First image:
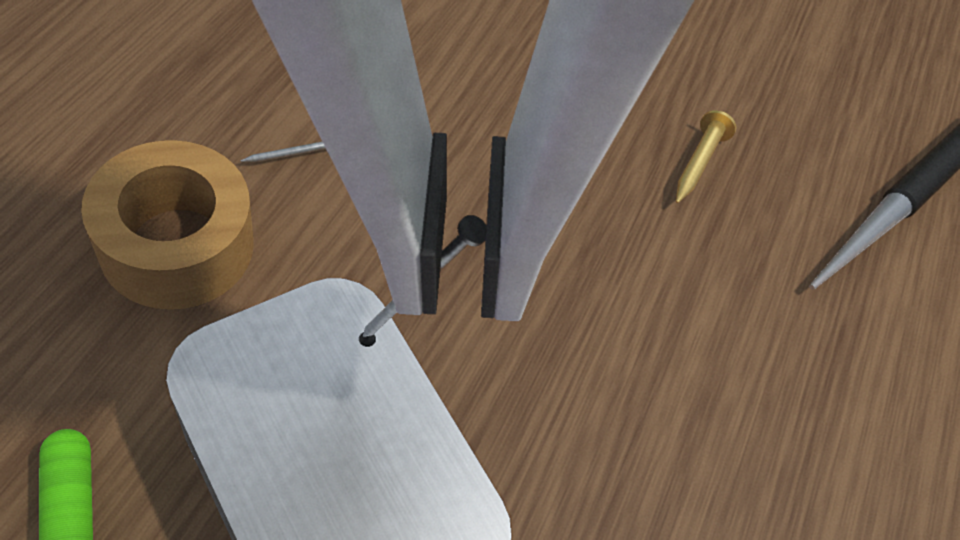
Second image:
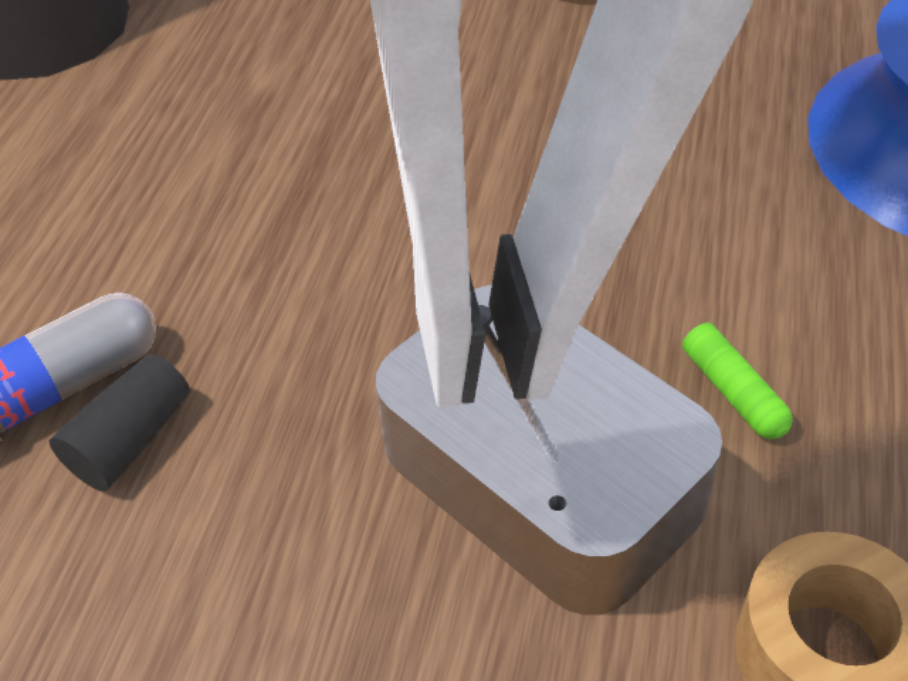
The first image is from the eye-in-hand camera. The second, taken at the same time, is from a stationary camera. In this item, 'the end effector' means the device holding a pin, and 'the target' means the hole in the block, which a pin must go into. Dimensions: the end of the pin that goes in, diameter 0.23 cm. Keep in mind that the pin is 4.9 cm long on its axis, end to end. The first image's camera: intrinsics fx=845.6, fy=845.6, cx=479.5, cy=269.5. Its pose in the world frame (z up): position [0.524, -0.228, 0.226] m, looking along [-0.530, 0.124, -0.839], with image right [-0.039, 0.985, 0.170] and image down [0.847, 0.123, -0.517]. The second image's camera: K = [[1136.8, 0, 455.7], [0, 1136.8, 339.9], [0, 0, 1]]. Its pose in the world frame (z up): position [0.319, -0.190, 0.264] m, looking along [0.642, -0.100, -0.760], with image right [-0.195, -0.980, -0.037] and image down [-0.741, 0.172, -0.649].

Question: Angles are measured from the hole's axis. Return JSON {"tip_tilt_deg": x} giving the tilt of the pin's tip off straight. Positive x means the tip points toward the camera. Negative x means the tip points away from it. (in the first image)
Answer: {"tip_tilt_deg": -3}

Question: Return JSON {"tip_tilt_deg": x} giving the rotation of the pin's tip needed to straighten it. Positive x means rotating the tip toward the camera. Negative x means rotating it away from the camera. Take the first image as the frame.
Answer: {"tip_tilt_deg": 3}

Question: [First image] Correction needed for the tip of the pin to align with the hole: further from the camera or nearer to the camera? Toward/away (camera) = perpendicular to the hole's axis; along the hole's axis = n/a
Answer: further

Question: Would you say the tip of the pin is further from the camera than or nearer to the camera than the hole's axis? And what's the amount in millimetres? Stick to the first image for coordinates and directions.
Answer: nearer, 4 mm

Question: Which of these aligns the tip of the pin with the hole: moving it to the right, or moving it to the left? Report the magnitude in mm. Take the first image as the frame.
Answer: right, 1 mm

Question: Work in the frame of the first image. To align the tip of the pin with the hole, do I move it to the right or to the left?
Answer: right

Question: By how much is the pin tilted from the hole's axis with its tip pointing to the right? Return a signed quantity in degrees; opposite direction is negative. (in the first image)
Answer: -18

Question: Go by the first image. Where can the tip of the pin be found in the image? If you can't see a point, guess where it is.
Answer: (363, 335)

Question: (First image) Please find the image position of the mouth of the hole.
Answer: (367, 339)

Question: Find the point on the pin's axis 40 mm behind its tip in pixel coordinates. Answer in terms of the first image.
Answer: (450, 252)

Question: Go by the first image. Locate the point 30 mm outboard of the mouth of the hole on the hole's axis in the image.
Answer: (376, 266)

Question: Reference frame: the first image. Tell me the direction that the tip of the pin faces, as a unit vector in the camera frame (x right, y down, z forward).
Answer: [-0.47, 0.41, 0.78]

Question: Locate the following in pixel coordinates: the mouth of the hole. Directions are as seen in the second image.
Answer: (557, 503)

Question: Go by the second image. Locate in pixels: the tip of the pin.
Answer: (557, 463)

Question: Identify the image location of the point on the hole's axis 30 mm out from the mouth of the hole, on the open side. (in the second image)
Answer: (562, 416)

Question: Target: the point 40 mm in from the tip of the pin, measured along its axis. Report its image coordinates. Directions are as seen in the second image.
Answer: (493, 346)

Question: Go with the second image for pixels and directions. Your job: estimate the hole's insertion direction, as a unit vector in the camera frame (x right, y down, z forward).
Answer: [0.04, 0.65, 0.76]

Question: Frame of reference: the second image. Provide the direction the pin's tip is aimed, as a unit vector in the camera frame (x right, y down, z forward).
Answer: [0.35, 0.60, 0.72]

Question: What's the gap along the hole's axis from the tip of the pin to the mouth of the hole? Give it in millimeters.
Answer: 9 mm

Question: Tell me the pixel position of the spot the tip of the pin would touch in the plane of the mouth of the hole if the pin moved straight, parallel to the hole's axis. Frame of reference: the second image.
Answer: (556, 487)

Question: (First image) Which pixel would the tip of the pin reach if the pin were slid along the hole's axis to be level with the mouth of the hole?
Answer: (361, 354)
